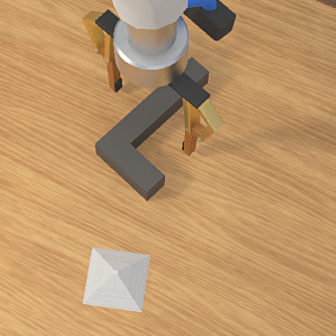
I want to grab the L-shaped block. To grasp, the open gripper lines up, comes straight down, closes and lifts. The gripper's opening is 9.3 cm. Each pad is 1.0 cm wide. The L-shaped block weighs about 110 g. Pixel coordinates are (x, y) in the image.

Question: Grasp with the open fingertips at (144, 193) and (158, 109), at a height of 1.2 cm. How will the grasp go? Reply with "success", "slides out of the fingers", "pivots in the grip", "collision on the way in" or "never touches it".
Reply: collision on the way in
